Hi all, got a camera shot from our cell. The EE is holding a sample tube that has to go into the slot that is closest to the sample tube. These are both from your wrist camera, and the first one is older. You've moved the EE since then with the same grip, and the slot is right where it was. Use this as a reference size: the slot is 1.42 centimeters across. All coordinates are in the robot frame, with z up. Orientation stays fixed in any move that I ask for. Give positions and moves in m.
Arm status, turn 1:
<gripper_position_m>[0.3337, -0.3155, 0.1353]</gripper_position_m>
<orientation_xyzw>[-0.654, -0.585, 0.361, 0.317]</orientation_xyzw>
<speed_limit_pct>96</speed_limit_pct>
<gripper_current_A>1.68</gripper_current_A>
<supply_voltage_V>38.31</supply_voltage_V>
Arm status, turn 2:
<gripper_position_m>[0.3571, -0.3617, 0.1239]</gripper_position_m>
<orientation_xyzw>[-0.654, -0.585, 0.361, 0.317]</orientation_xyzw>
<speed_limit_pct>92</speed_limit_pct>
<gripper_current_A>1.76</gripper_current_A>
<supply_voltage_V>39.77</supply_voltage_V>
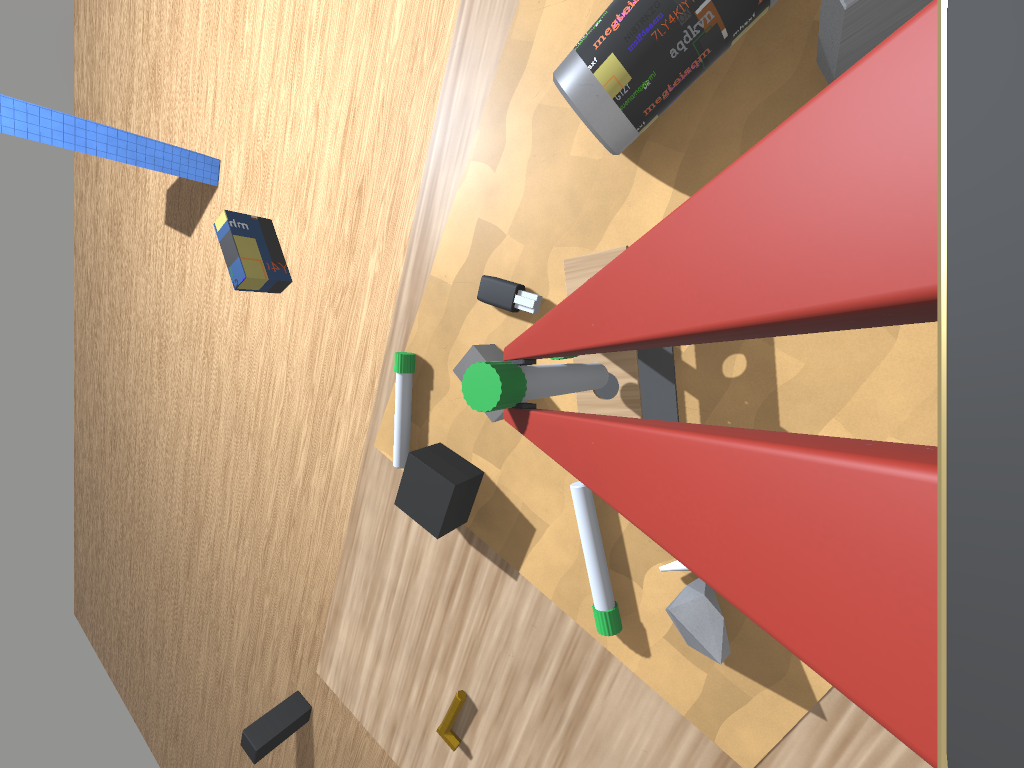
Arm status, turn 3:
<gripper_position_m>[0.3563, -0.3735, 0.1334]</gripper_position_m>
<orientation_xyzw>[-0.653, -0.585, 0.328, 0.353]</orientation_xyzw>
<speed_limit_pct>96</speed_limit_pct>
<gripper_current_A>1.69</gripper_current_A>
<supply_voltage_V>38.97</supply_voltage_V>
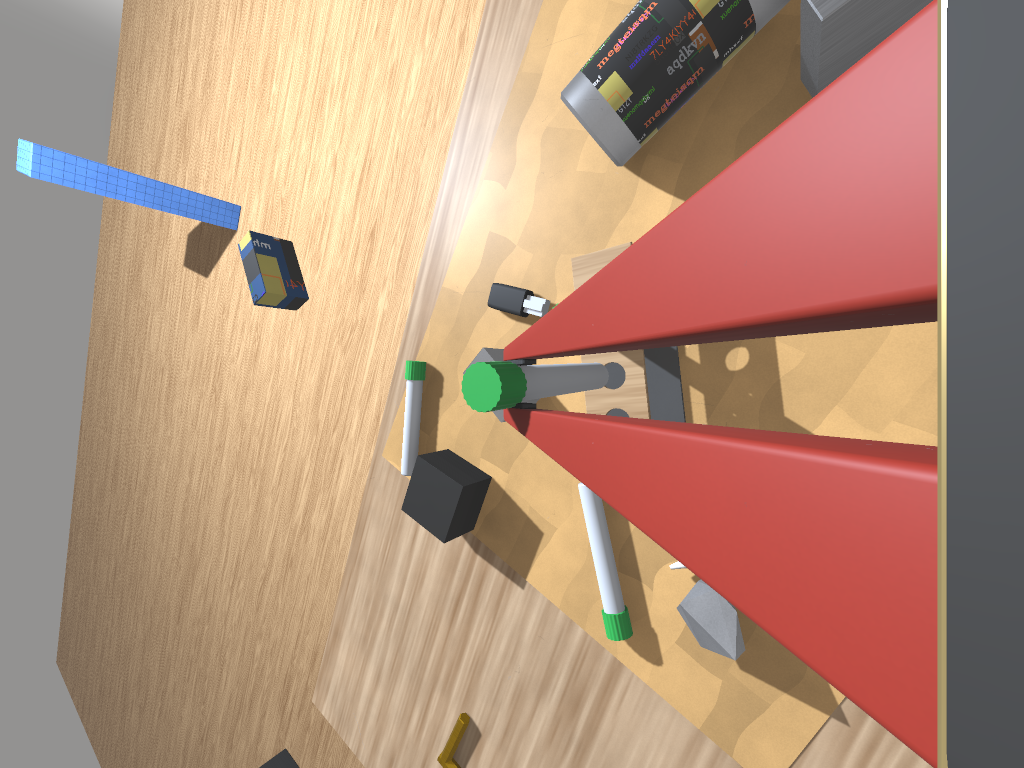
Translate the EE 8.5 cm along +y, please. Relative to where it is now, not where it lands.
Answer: [0.0000, 0.0850, 0.0000]
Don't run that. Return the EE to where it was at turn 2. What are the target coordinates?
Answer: [0.3571, -0.3617, 0.1239]
